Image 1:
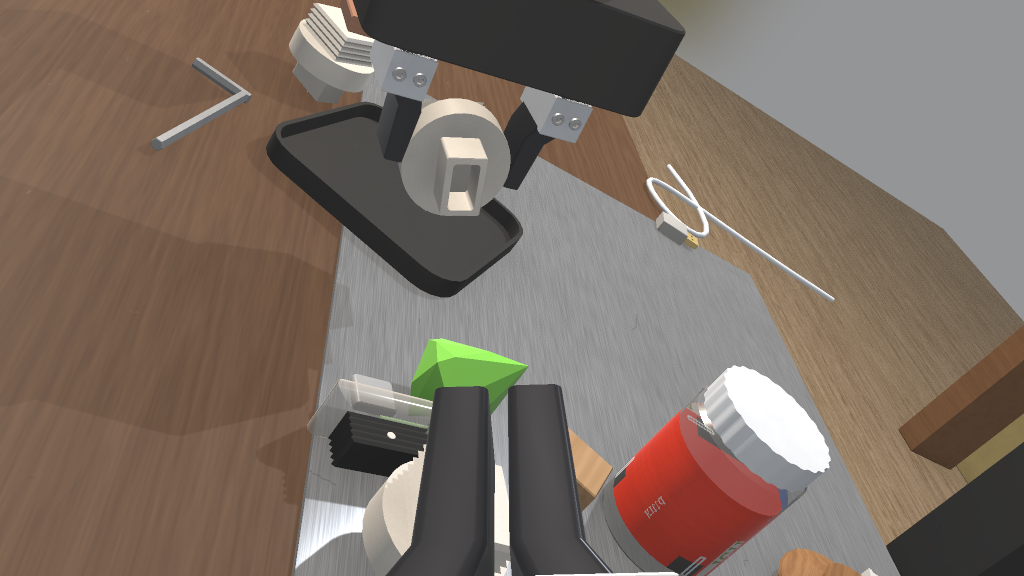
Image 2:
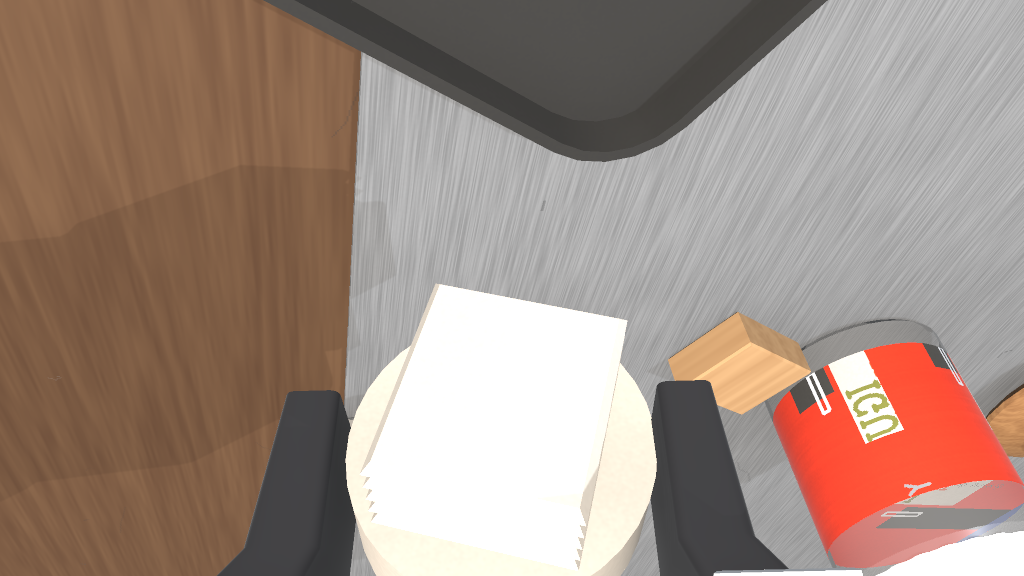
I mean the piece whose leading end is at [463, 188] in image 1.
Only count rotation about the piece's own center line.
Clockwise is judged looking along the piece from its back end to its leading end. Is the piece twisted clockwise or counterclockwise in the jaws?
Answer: clockwise

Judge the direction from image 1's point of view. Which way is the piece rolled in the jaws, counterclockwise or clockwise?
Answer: counterclockwise

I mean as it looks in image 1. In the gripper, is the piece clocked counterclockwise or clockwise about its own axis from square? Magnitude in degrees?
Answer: counterclockwise, 14°

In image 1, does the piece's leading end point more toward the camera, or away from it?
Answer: toward

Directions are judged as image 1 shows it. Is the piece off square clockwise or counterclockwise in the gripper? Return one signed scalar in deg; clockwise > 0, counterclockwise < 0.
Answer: -14
